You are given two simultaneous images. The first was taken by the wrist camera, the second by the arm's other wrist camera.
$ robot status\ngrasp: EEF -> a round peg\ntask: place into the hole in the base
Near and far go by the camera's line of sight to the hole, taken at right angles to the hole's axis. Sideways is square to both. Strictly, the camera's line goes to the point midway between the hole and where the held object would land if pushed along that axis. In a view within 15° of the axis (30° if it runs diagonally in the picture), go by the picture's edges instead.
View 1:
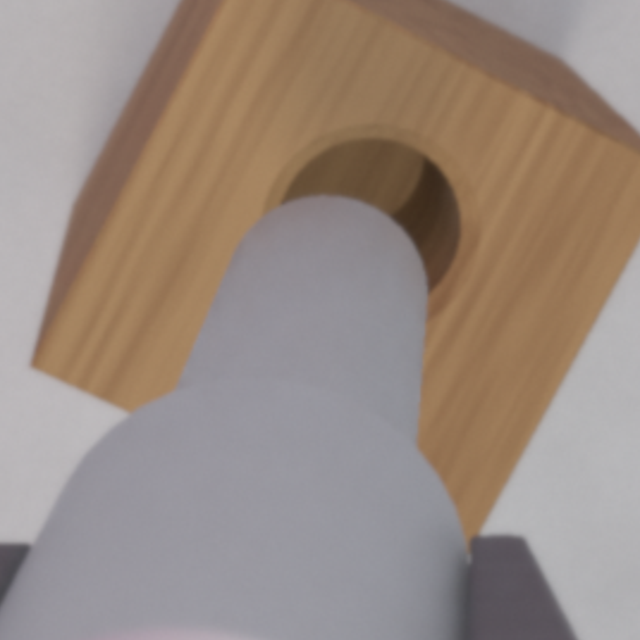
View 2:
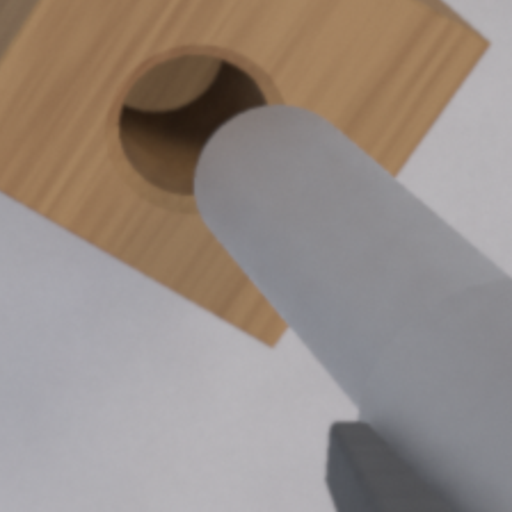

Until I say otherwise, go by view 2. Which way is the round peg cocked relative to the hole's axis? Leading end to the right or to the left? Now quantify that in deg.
6.5° left
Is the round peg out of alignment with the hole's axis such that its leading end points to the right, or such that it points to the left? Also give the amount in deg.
6.5° left
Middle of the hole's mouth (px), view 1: [371, 232]
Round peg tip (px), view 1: [326, 293]
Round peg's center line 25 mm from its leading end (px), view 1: [296, 416]
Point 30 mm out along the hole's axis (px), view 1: [409, 347]
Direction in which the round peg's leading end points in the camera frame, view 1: [-0.01, -0.16, 0.99]
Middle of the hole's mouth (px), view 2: [196, 130]
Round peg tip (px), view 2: [274, 181]
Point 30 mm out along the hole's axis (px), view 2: [252, 242]
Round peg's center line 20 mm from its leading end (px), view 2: [356, 264]
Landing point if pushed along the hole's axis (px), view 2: [243, 128]
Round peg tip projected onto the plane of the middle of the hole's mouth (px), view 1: [314, 239]
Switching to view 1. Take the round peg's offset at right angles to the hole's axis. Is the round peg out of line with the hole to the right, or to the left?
left
